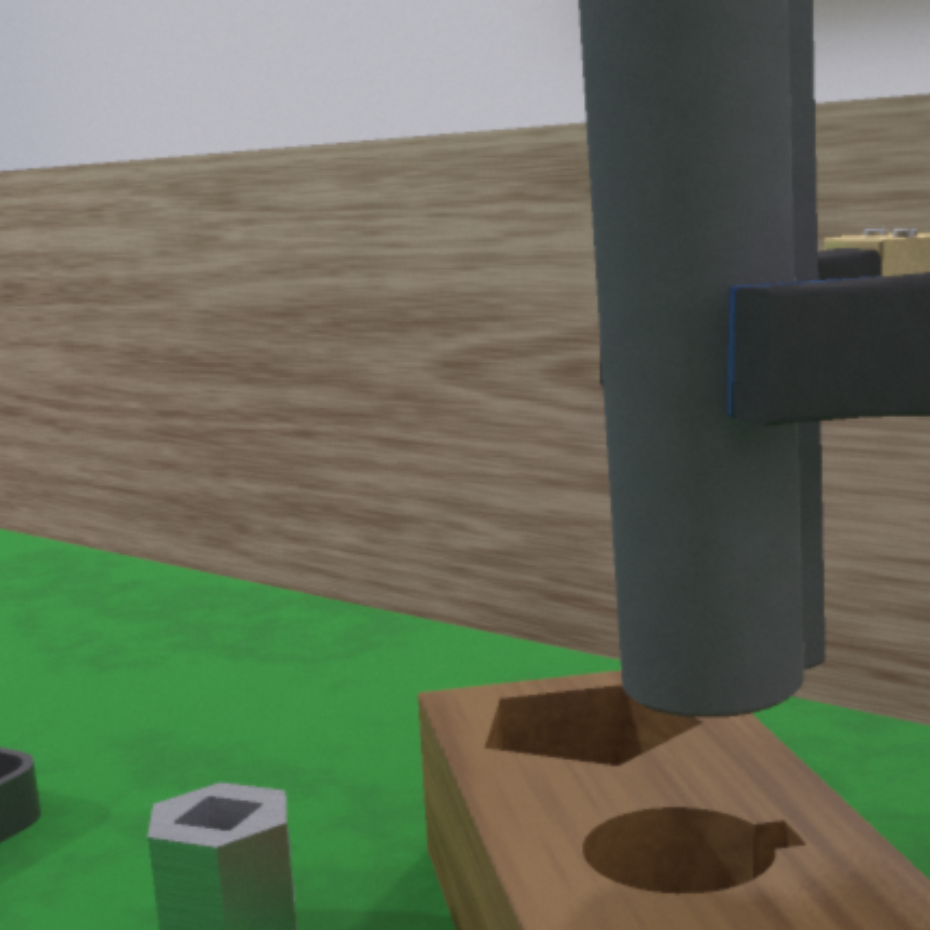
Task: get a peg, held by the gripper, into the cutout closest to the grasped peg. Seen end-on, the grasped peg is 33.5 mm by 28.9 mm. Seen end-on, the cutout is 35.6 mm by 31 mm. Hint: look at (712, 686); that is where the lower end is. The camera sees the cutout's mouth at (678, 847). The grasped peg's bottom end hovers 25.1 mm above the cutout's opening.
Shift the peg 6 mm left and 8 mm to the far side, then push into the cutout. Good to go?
Not yet. That move goes the wrong way. Swing the peg's back end 2° right, pivoting on its lower end. Twist it 12° clockwise, as seen from its back end. Move the peg 6 mm left and 8 mm to the near side. Then slide it straight in.
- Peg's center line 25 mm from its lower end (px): (705, 536)
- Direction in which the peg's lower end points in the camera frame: [0.09, 0.95, 0.30]
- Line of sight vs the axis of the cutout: 64°
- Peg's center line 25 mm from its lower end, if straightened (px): (711, 535)
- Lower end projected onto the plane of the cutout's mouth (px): (712, 827)
